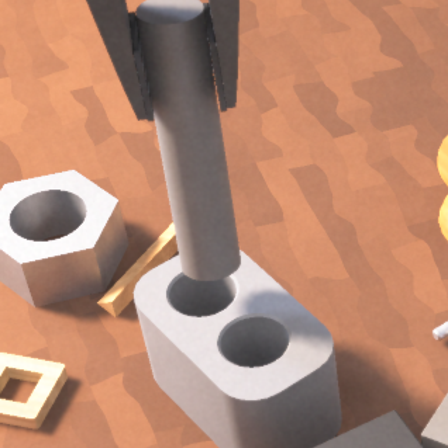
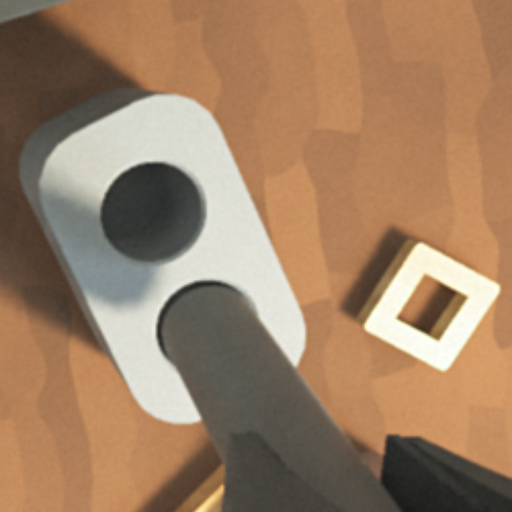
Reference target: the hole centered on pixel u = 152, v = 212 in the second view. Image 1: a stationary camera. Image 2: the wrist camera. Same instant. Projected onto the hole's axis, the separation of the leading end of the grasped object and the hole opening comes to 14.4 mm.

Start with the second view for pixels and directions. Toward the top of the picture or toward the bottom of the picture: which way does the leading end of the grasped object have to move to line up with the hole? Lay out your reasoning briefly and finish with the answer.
Leading end at (208, 328), hole at (152, 212)
Gap along the axis ≈ 14.4 mm
Pushed straight in, it lands at (187, 309)
Its miss has a component of 96.6 px toward the bottom of the picture
Scale that way ≈ 5.07 px/mm
Offset = 96.6 / 5.07 = 19.1 mm
=> up
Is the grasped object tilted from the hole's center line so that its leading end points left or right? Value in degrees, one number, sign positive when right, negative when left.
1
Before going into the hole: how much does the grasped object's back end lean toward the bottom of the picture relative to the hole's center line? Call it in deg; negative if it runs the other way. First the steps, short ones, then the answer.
Leading end at (208, 328)
30 mm back along its center line: (257, 409)
If it were straight, that would be at (265, 379)
The difference has a component of 30.3 px toward the bottom of the picture
At about 6.16 px/mm, that's 30.3 / 6.16 = 4.9 mm
Its back end leans asin(4.9 / 30) = 9° that way, so its leading end points toward the top of the picture
=> 9
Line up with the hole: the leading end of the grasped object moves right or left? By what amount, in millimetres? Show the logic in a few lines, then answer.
Leading end at (208, 328), hole at (152, 212)
Gap along the axis ≈ 14.4 mm
Pushed straight in, it lands at (187, 309)
Its miss has a component of 40.9 px right
Scale that way ≈ 5.17 px/mm
Offset = 40.9 / 5.17 = 7.9 mm
=> left, 7.9 mm
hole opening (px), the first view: (254, 340)
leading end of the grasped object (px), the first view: (211, 263)
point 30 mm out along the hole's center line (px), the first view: (242, 266)
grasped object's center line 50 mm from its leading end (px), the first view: (186, 111)
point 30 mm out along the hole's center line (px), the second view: (195, 241)
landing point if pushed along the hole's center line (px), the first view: (218, 298)
